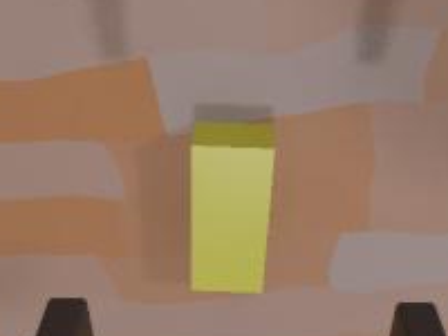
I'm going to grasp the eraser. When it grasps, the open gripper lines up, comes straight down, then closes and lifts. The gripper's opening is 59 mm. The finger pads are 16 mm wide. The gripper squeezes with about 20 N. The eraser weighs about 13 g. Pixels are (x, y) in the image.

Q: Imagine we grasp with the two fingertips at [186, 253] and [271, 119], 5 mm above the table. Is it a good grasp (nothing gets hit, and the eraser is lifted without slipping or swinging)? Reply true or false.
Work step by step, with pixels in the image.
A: Way in: a finger hits the eraser at [192, 288].
Answer: false
